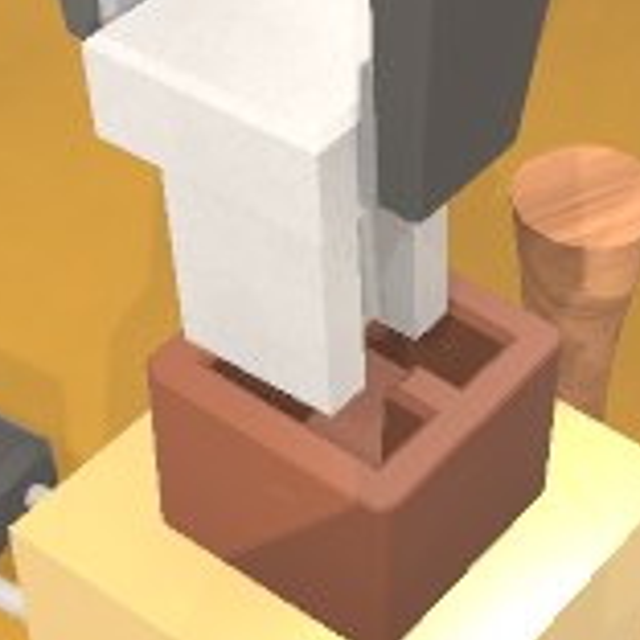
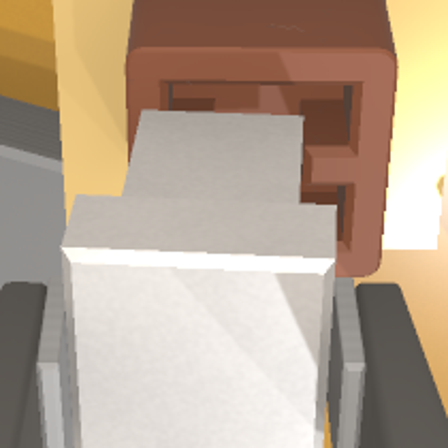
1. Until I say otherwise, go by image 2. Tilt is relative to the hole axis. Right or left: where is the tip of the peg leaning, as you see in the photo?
right
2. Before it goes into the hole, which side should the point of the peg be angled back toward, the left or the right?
It should be angled back toward the left.
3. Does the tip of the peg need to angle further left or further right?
Further left
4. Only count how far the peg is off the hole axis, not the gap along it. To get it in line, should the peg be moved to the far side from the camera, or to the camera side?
To the camera side, 1 mm.
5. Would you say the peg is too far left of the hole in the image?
Yes
